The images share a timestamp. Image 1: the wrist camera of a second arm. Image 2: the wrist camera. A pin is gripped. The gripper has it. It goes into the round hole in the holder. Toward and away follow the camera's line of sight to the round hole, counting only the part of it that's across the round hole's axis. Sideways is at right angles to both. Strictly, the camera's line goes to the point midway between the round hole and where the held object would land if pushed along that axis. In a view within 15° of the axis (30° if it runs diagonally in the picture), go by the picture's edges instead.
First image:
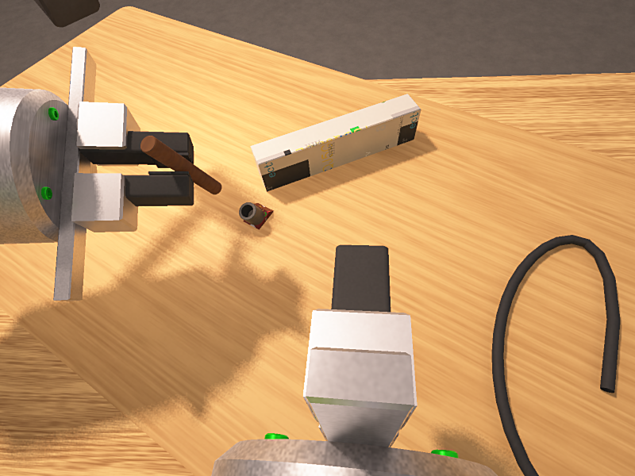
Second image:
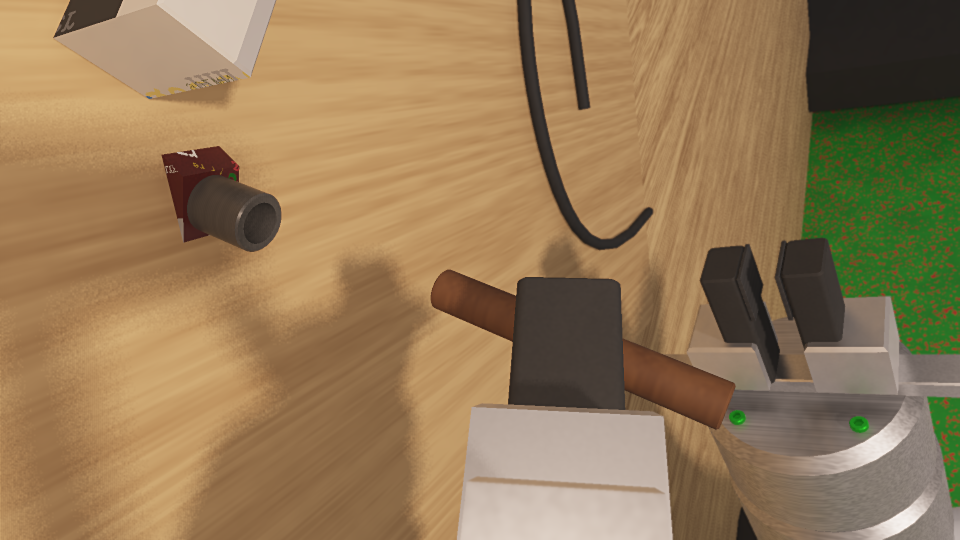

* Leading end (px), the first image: (216, 188)
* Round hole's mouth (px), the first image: (247, 210)
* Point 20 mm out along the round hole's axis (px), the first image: (232, 201)
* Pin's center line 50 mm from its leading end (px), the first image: (150, 145)
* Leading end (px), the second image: (441, 288)
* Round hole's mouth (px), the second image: (260, 223)
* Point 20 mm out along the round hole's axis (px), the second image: (336, 254)
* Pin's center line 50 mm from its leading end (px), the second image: (718, 403)
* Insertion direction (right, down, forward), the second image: [-0.86, -0.32, 0.40]
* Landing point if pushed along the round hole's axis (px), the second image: (266, 217)
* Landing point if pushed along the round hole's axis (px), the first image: (249, 210)
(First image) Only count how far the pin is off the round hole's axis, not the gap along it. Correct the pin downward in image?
Yes
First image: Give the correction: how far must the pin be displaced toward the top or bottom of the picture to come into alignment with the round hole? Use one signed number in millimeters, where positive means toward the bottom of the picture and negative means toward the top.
+1.0 mm
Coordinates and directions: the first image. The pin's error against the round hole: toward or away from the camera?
Toward
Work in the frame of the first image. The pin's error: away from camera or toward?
Toward the camera.
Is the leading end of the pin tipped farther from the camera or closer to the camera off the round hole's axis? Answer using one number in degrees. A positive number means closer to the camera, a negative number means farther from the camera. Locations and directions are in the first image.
1
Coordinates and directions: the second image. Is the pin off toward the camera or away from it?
away
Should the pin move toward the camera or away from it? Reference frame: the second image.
toward
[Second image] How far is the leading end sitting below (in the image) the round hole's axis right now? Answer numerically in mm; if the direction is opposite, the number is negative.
-1.6
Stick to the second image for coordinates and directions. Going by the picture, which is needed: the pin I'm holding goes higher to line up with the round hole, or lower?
lower
